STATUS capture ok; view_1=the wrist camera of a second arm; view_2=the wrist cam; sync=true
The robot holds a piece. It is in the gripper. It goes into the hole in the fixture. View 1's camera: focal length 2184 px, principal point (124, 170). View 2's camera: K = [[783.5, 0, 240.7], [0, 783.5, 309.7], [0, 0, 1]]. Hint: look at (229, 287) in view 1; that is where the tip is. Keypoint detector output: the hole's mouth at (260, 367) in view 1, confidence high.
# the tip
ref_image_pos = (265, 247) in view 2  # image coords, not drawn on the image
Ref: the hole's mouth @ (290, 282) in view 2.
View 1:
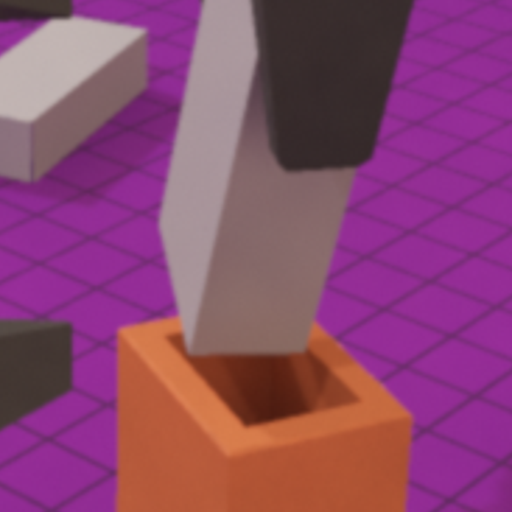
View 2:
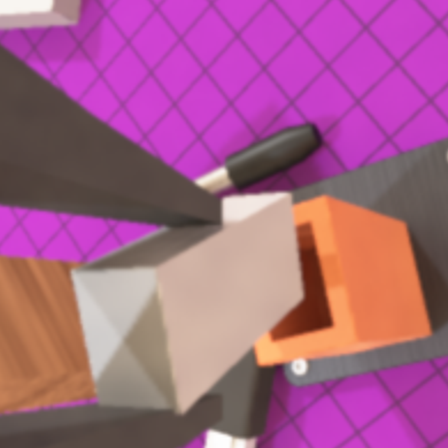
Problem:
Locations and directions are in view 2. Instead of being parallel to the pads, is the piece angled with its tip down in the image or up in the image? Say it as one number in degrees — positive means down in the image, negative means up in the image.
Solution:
-18.1
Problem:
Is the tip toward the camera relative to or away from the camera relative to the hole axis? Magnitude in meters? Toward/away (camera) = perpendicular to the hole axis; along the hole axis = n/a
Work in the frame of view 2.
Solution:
away, 0.0030 m
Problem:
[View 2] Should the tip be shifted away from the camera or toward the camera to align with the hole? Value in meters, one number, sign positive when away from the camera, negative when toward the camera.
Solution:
-0.0030
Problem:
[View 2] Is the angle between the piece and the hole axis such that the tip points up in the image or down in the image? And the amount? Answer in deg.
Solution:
up, 17.4°
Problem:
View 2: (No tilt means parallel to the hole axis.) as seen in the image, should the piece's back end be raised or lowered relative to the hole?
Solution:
it should be raised.
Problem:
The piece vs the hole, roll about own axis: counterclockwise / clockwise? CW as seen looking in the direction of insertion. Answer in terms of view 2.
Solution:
clockwise
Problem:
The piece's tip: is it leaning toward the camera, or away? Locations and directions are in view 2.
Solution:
away
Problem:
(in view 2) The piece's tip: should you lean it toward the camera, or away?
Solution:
toward
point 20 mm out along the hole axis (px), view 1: (266, 202)
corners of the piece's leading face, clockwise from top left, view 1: (158, 224), (268, 224), (304, 354), (188, 356)
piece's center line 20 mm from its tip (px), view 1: (261, 154)
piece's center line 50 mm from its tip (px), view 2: (134, 337)
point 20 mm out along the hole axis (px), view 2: (242, 278)
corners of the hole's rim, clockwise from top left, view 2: (249, 240), (311, 220), (334, 327), (271, 342)
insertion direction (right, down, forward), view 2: [0.47, 0.00, 0.88]
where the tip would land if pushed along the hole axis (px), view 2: (280, 249)
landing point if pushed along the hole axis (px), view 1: (228, 340)
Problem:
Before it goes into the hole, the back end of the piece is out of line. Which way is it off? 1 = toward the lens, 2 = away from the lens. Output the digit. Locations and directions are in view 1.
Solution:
1
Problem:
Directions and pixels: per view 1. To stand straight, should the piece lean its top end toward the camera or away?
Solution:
away
